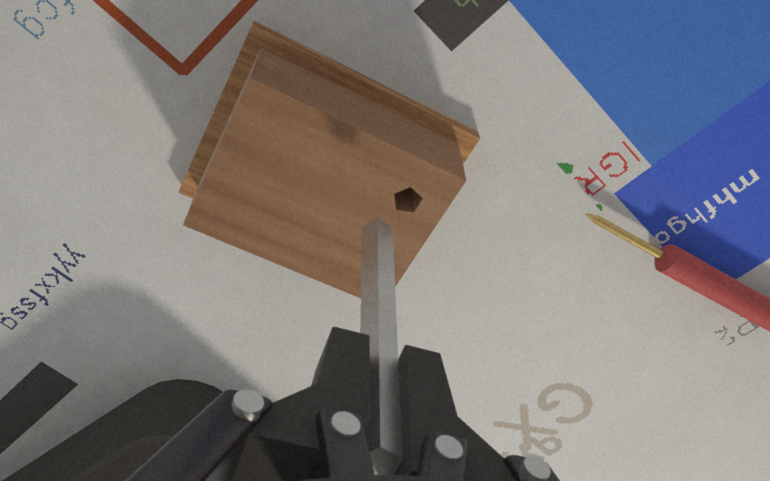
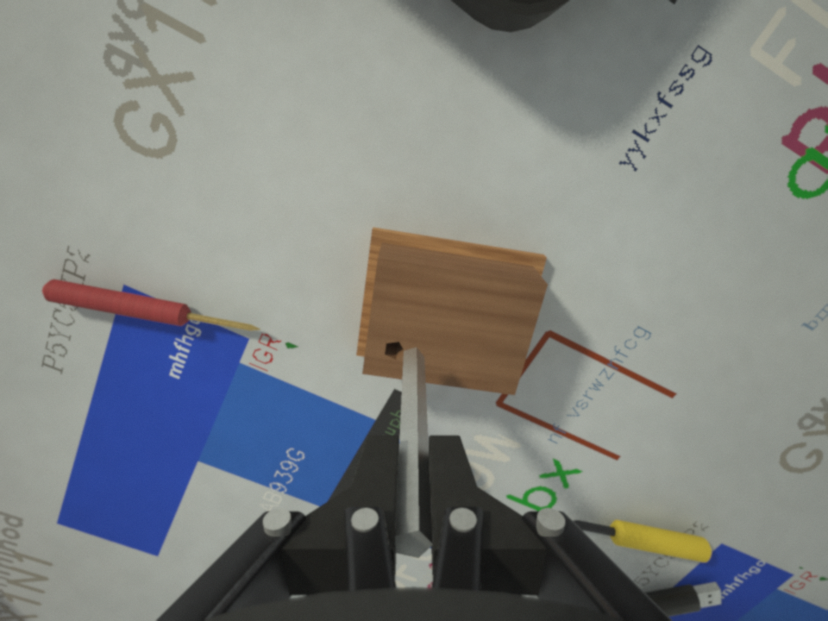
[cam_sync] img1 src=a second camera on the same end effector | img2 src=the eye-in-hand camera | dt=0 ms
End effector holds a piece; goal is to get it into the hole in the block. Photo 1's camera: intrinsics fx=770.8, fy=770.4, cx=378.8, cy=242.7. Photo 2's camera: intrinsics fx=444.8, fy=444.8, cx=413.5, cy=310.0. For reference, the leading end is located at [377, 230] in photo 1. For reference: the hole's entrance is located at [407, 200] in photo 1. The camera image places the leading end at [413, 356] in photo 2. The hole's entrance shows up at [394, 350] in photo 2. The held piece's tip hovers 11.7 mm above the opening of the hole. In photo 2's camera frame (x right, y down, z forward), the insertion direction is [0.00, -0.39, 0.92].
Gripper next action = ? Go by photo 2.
Twist the piece 9 deg clockwise, as seen from its tail end. Shift the piece 6.5 mm left and 4.2 mm away from the camera. Then slide it straight in.
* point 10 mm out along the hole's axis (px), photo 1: [409, 221]
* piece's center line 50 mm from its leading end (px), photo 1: [379, 376]
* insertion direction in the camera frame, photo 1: [-0.01, -0.55, 0.83]
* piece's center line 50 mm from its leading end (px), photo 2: [412, 465]
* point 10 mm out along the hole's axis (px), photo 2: [392, 364]
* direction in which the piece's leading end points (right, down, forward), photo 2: [0.00, -0.39, 0.92]
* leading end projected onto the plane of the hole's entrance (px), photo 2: [413, 340]
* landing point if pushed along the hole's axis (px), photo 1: [376, 205]
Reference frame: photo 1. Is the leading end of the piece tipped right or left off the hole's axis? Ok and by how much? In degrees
0 deg
